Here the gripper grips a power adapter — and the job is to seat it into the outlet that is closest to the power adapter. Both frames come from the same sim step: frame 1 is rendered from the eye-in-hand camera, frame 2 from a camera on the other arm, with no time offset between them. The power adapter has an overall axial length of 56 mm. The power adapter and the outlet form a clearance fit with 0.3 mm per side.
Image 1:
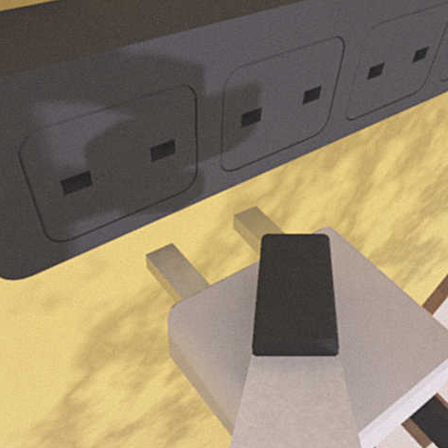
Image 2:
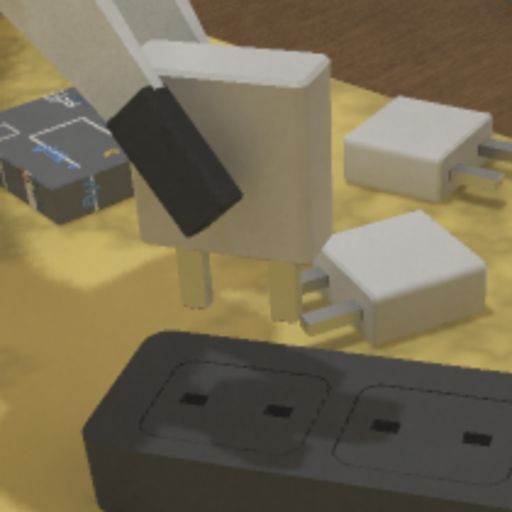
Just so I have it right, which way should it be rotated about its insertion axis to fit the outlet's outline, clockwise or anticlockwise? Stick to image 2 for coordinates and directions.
Anticlockwise
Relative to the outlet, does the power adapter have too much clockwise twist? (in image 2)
Yes.
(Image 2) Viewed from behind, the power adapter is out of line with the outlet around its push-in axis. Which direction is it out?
Clockwise
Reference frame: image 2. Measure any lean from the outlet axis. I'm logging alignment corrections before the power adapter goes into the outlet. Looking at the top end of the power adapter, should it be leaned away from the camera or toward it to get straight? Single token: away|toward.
toward
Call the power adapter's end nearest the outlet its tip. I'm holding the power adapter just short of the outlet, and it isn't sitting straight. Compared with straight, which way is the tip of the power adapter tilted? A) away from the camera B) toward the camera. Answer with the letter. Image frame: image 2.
B
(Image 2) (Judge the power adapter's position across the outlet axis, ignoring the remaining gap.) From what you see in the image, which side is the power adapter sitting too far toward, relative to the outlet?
The right
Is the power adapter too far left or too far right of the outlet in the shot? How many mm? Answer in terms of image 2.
Right, 3.7 mm
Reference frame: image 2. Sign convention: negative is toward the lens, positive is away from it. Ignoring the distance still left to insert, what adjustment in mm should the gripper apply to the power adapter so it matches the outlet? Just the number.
2.4
